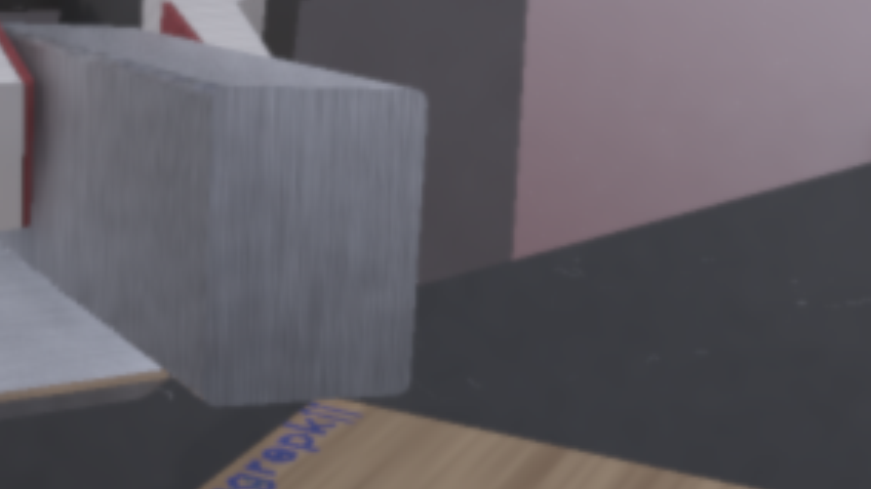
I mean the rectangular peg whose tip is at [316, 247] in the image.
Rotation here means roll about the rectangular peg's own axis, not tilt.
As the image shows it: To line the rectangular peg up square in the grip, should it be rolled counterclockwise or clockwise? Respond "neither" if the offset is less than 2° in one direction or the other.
Counterclockwise
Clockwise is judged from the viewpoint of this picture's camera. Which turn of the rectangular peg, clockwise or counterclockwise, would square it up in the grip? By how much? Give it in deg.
Counterclockwise, 4.7°
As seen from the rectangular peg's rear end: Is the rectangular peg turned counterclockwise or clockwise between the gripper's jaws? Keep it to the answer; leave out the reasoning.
Counterclockwise
